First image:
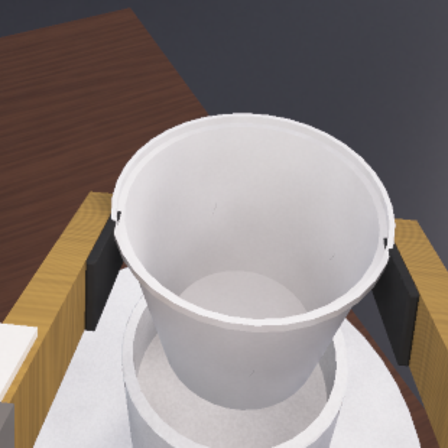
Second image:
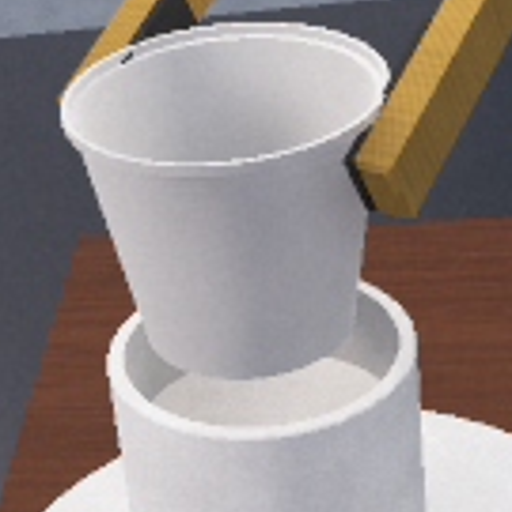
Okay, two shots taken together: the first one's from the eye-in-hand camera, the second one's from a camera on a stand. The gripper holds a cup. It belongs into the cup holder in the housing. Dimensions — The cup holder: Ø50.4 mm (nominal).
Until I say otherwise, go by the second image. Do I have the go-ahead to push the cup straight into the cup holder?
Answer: Yes. It's lined up and straight, so guide it straight in.
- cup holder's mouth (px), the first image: (233, 346)
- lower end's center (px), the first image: (239, 333)
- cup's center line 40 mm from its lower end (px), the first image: (248, 224)
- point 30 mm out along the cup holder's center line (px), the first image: (238, 272)
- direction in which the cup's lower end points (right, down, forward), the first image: [0.02, 0.78, 0.62]
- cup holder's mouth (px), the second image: (260, 344)
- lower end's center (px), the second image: (250, 319)
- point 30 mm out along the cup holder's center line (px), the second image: (244, 202)
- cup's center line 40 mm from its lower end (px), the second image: (227, 124)
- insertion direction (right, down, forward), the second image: [0.13, 0.89, 0.43]
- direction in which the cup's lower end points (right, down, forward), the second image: [0.14, 0.89, 0.44]
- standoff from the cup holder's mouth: 5 mm
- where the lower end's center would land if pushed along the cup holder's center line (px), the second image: (253, 344)
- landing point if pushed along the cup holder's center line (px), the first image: (238, 345)
